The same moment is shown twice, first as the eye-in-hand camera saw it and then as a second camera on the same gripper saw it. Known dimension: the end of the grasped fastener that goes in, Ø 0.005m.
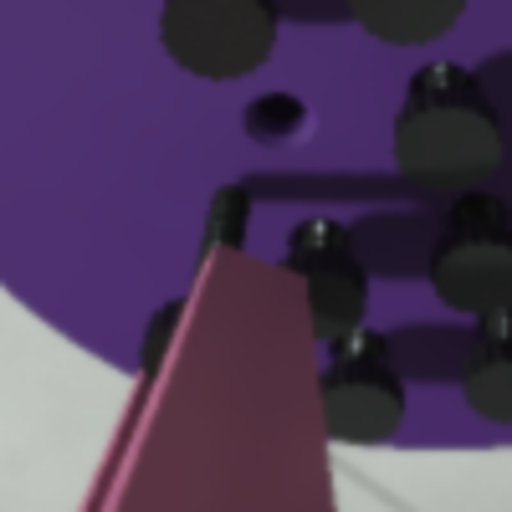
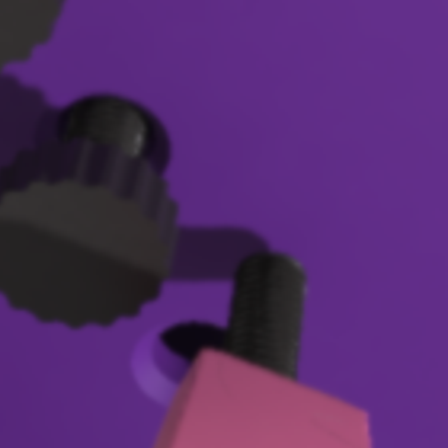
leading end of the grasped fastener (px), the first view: (232, 198)
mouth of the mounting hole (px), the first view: (279, 120)
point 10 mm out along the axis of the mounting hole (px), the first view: (271, 175)
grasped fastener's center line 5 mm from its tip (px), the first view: (226, 226)
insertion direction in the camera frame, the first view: [0.00, -0.53, 0.85]
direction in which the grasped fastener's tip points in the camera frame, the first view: [0.02, -0.51, 0.86]
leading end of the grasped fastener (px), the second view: (270, 276)
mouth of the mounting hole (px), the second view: (195, 367)
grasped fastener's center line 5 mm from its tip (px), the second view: (264, 329)
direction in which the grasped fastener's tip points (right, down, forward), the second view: [-0.02, -0.55, 0.84]
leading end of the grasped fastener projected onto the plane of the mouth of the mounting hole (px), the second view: (274, 254)
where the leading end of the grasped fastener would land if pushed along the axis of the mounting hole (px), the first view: (234, 187)

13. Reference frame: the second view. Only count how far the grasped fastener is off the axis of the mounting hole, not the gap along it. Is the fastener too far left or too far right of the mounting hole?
right

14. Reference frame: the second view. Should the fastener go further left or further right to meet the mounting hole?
left

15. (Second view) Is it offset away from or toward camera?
Toward
